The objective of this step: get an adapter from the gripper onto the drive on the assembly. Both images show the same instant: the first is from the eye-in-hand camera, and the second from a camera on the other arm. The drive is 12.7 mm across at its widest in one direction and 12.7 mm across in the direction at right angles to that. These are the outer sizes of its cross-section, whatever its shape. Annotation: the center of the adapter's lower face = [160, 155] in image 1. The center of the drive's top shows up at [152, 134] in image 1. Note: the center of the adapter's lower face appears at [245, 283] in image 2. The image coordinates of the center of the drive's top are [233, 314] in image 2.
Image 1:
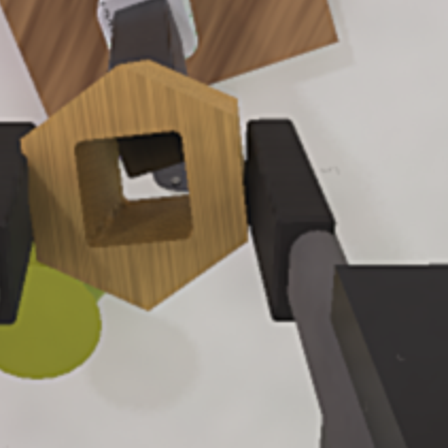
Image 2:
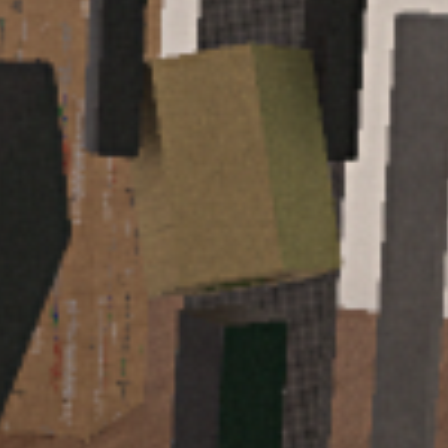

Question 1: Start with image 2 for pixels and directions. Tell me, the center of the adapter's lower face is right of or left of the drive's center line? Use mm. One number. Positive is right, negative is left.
1.5

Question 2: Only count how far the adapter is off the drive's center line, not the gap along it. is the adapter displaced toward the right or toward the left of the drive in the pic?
toward the right

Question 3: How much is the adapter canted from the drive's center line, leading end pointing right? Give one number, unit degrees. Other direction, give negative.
11

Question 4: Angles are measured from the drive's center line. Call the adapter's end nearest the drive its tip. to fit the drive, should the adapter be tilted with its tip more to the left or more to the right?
left

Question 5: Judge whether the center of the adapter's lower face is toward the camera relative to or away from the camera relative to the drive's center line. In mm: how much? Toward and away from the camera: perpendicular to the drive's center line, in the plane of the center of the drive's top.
Toward, 1.0 mm

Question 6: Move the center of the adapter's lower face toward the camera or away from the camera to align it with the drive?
Away

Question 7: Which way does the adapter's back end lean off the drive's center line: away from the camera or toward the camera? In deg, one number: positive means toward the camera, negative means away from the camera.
-15

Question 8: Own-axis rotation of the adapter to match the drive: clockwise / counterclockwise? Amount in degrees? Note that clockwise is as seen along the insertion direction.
Counterclockwise, 12 deg
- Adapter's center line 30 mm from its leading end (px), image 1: [137, 185]
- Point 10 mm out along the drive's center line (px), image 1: [153, 160]
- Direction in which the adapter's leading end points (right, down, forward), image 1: [0.12, -0.10, 0.99]
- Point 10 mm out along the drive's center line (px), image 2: [236, 249]
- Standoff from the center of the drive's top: 5.0 mm
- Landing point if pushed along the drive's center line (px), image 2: [243, 316]
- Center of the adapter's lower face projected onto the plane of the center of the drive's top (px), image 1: [159, 142]
